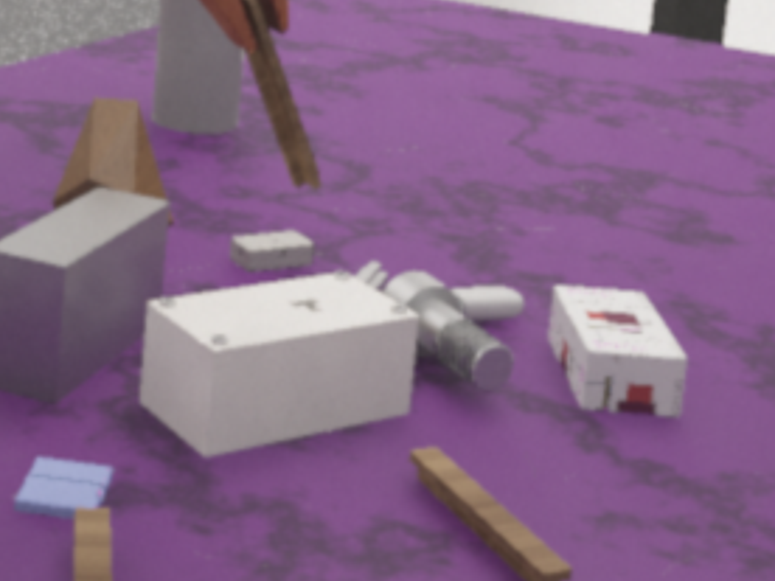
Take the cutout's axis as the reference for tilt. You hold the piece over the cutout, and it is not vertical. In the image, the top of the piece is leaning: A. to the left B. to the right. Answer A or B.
A
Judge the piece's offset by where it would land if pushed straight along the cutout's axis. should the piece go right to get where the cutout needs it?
yes
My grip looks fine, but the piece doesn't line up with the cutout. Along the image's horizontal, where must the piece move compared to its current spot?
To the right of it.
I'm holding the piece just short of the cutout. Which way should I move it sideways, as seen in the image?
Right.
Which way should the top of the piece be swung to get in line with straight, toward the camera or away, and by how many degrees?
Away from the camera, 18°
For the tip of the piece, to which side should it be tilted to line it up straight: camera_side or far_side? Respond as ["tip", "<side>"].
["tip", "camera_side"]
